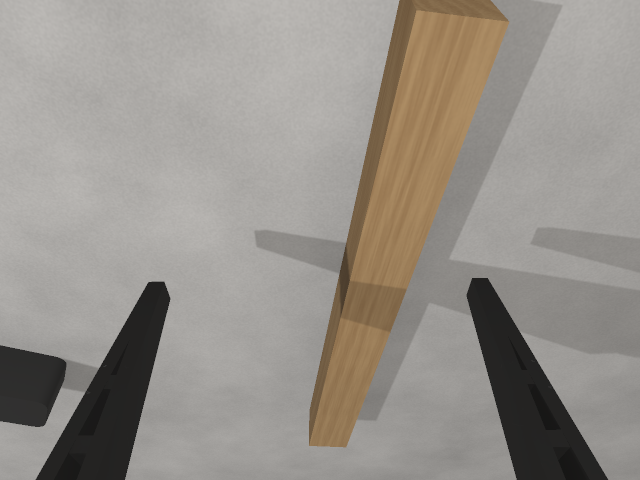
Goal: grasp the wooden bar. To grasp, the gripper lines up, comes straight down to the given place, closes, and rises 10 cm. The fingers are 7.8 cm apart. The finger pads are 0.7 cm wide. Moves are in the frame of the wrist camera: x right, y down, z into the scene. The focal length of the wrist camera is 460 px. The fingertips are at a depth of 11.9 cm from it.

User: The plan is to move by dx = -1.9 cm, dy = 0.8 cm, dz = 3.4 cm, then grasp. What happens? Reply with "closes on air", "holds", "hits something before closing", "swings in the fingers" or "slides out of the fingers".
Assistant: hits something before closing
